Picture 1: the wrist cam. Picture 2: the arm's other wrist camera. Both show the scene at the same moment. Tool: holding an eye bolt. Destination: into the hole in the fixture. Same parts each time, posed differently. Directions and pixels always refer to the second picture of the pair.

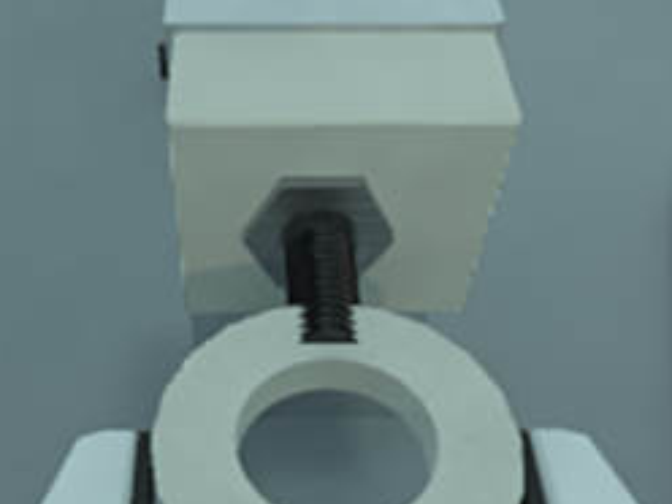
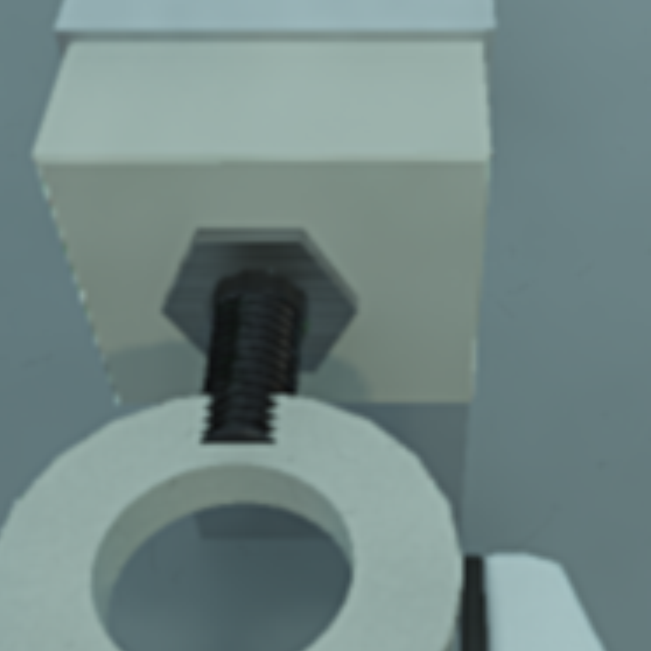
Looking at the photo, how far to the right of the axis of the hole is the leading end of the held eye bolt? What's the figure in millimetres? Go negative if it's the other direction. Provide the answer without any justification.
0

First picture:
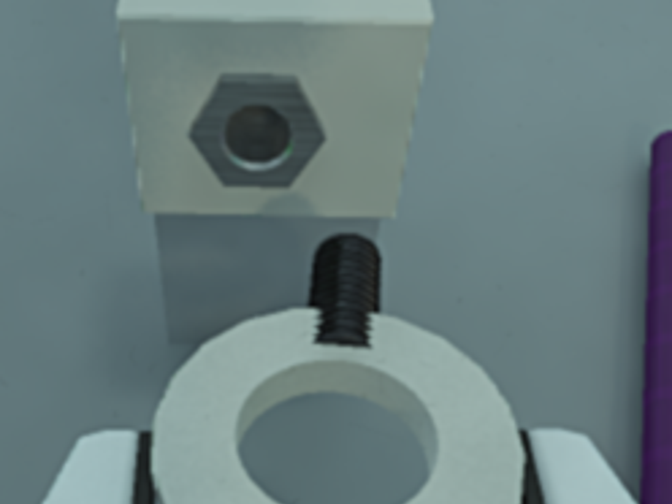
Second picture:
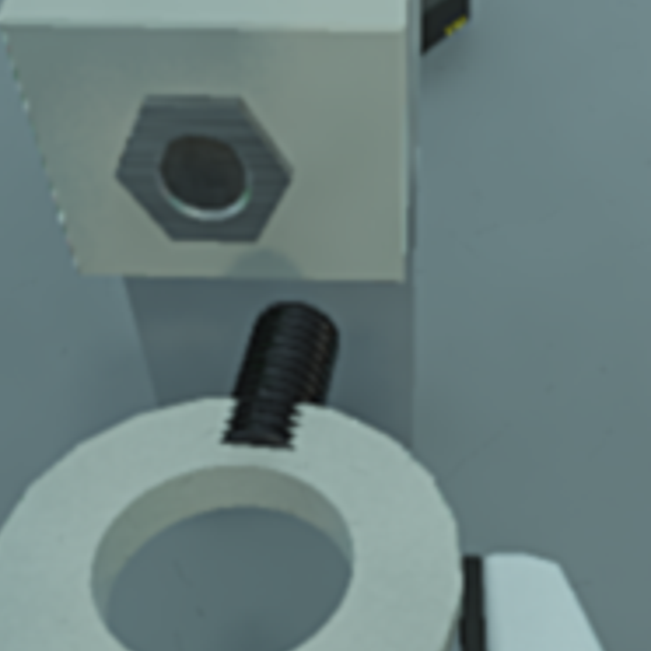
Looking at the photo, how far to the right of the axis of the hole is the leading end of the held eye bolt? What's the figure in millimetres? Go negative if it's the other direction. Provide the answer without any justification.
+14

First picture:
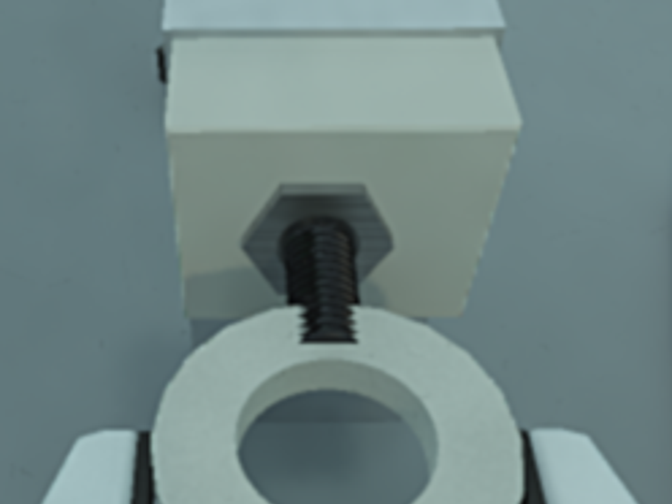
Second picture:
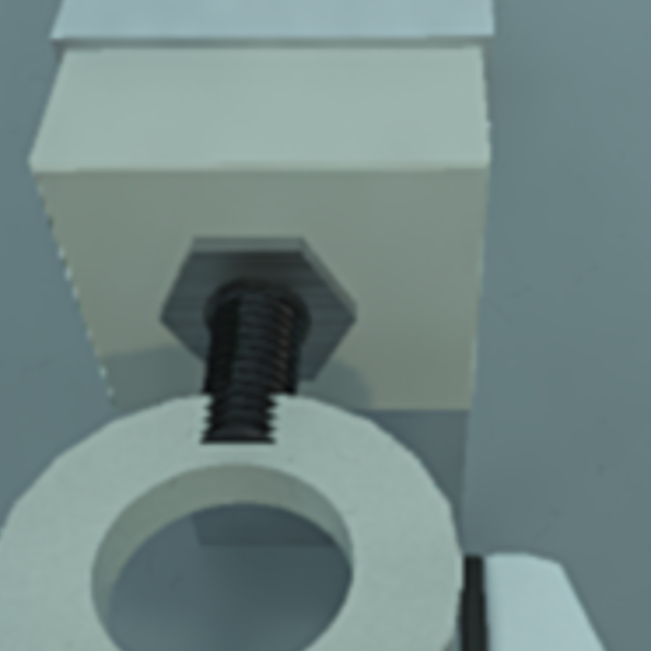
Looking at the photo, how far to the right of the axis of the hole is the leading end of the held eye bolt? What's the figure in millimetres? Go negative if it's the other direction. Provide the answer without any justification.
0

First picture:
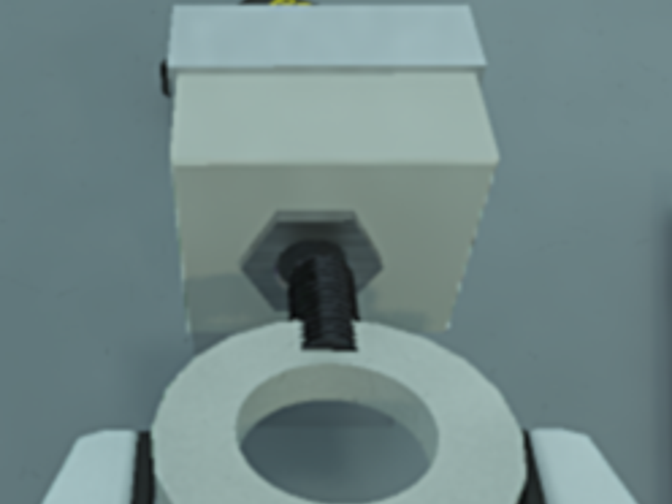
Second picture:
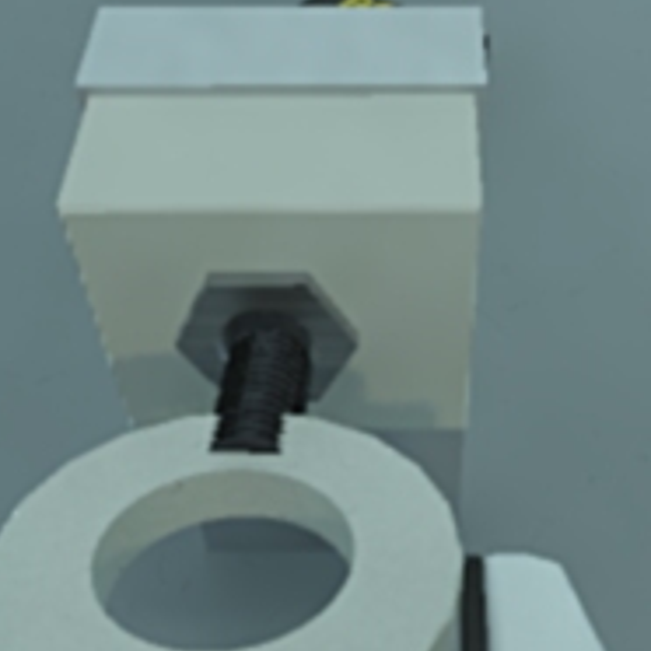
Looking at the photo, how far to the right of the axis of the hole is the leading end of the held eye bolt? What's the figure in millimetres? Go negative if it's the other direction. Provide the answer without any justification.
+1

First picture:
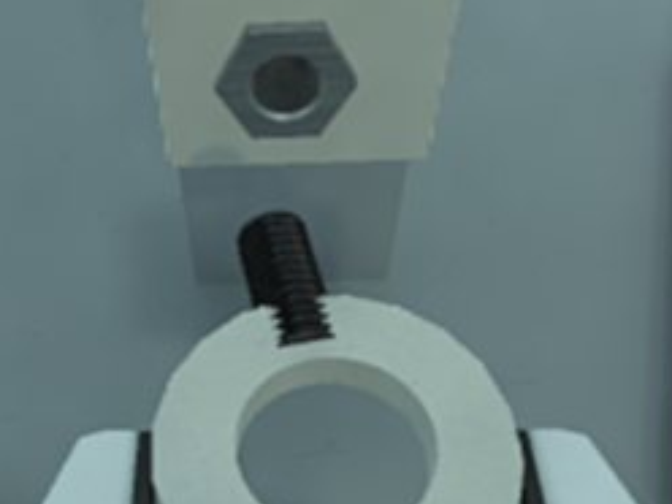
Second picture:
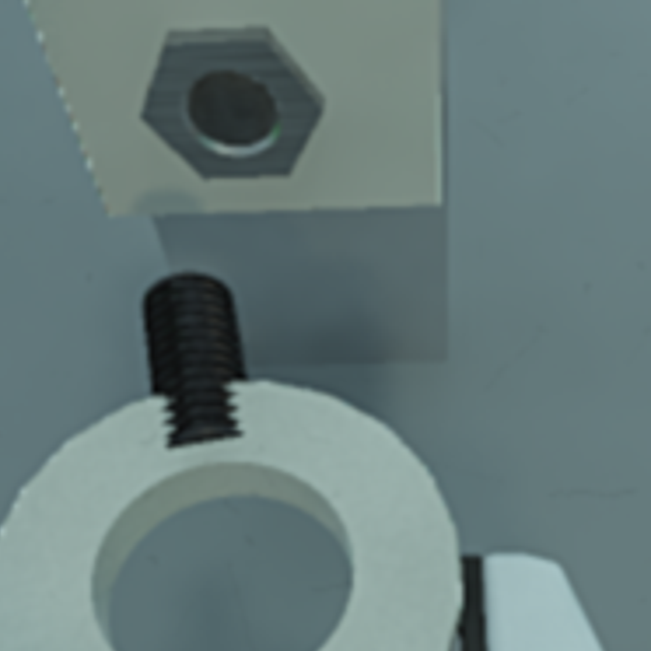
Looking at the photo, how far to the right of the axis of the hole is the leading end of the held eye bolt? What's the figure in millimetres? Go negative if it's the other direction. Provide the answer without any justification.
-2
